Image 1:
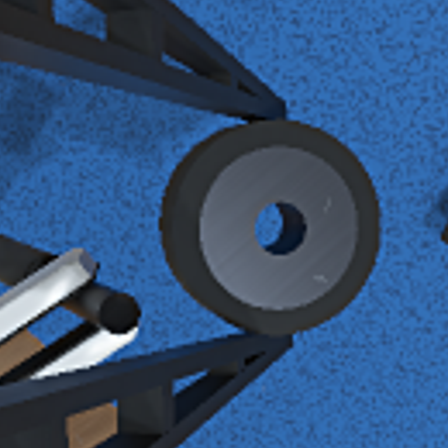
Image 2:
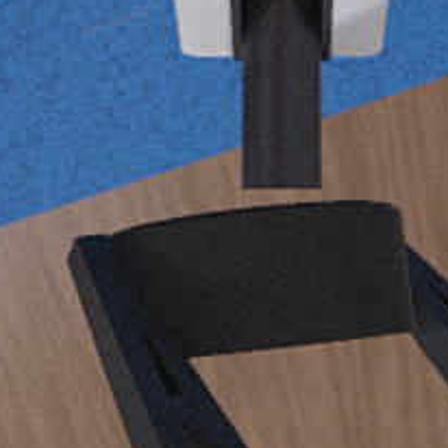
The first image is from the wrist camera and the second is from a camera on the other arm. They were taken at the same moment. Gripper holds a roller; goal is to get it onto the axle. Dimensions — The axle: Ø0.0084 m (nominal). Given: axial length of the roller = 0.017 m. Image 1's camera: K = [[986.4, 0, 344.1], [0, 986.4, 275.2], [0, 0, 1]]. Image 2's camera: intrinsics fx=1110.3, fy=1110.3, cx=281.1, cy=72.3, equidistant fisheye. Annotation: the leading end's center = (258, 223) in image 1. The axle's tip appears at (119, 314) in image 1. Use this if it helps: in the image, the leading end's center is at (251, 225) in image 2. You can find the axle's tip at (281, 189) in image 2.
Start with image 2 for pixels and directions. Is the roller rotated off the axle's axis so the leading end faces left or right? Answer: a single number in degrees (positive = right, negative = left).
-6

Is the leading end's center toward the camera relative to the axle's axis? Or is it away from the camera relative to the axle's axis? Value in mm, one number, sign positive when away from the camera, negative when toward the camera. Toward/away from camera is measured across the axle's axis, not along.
+32.3

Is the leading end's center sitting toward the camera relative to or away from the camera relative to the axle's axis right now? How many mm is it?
away, 32.3 mm

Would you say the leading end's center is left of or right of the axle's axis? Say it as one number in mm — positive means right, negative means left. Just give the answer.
-3.6

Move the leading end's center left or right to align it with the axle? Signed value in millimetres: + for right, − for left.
+3.6

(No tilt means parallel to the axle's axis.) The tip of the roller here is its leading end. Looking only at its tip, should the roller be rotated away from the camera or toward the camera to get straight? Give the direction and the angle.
Toward the camera, 8°

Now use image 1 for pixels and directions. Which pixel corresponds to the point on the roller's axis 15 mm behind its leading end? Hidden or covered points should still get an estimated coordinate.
(278, 228)

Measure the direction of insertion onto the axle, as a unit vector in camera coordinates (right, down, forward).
[-0.49, -0.11, 0.87]

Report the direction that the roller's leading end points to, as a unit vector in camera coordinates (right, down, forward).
[-0.33, -0.11, 0.94]

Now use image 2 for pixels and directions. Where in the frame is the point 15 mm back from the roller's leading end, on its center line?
(264, 335)

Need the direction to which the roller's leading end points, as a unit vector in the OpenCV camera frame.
[-0.12, -0.96, 0.24]

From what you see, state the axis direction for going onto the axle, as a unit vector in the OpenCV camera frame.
[0.00, -0.99, 0.11]

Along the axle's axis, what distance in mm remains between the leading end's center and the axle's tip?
4.7 mm

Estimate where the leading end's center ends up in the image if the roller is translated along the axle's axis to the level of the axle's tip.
(251, 190)

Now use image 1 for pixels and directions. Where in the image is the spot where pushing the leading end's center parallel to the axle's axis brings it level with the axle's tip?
(249, 221)

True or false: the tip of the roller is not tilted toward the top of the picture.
False

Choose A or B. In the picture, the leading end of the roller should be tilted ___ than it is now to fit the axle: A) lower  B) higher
A
